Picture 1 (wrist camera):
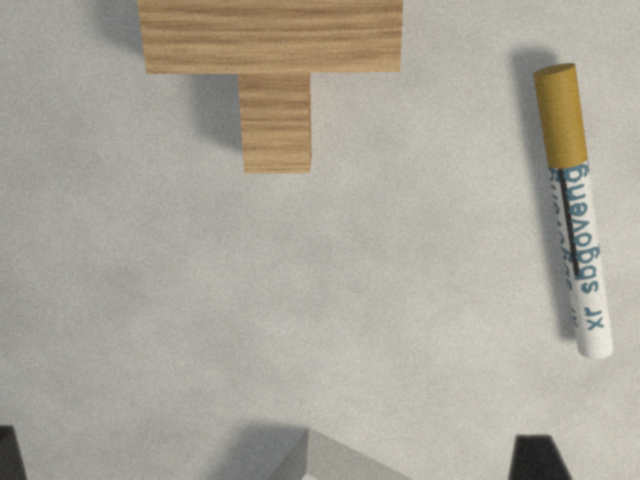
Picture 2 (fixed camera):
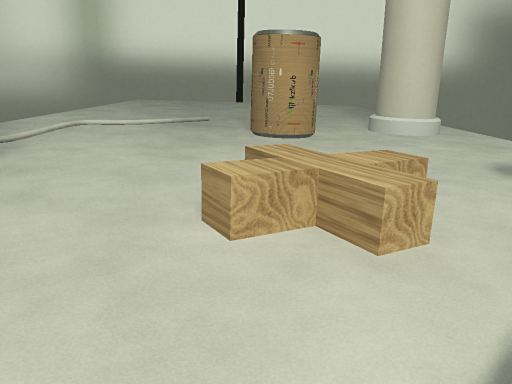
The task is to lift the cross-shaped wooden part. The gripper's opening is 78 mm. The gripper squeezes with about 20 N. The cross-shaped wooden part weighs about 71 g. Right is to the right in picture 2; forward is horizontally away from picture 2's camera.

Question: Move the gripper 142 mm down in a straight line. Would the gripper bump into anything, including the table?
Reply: No
